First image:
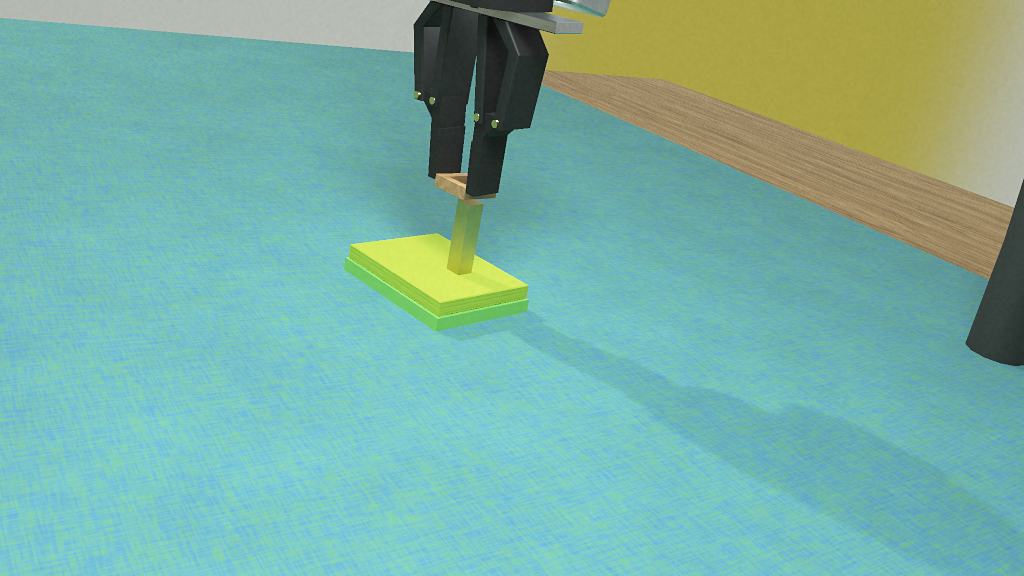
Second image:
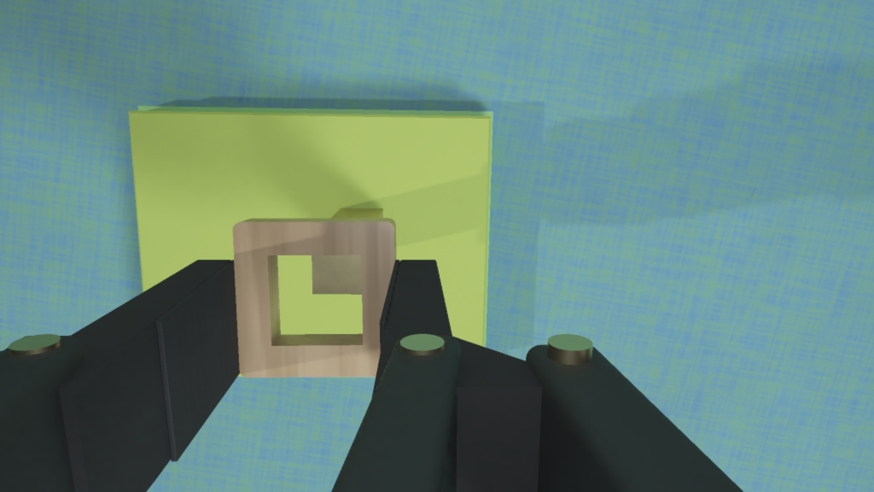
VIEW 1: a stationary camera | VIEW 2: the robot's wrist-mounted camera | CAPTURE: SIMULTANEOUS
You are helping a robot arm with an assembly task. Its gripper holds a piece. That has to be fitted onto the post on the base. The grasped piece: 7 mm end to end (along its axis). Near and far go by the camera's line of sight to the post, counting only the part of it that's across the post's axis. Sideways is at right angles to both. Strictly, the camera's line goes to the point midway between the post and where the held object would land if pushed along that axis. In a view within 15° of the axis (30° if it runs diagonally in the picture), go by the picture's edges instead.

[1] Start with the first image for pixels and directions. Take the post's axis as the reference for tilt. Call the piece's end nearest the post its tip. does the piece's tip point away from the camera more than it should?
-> no
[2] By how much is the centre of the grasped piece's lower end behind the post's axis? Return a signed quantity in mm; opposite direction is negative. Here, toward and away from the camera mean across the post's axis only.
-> -0.5
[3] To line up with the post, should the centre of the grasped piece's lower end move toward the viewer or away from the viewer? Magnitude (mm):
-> 0.5 mm away
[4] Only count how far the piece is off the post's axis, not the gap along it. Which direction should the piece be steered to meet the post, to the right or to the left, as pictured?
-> It should be steered to the right.
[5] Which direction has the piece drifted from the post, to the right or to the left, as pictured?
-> It has drifted to the left.
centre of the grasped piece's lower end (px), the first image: (464, 191)
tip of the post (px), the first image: (470, 201)
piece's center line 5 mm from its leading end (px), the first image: (466, 184)
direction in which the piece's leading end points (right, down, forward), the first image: [-0.21, 0.92, 0.33]
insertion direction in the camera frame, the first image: [-0.18, 0.91, 0.37]
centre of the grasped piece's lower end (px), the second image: (322, 292)
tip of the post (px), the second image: (340, 266)
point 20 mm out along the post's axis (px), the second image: (325, 292)
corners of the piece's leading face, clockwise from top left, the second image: (244, 218), (396, 217), (397, 362), (251, 364)
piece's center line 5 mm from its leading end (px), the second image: (318, 297)
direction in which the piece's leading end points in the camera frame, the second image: [-0.02, -0.15, 0.99]
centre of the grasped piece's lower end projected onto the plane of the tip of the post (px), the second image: (326, 284)
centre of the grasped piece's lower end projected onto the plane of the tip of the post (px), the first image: (463, 200)
